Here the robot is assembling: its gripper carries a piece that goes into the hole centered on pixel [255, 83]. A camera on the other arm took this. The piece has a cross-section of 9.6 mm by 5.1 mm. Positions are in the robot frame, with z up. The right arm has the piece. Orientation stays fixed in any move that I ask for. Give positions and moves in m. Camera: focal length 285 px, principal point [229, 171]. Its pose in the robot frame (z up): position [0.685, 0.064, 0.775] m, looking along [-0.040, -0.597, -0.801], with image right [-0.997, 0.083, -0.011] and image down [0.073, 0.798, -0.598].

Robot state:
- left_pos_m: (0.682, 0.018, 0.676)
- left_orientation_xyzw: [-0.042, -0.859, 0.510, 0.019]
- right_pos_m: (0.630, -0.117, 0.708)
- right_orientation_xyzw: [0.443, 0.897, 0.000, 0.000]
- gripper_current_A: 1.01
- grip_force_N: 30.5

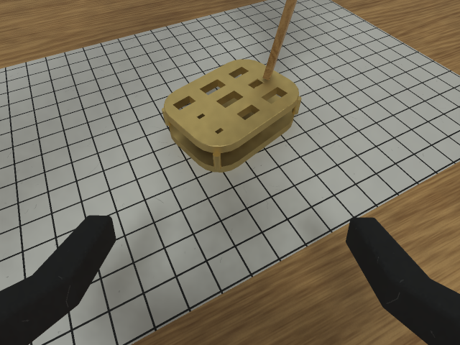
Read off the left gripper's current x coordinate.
0.682 m
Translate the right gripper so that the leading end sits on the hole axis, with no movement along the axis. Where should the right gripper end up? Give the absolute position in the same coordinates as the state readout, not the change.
(0.640, -0.109, 0.708)
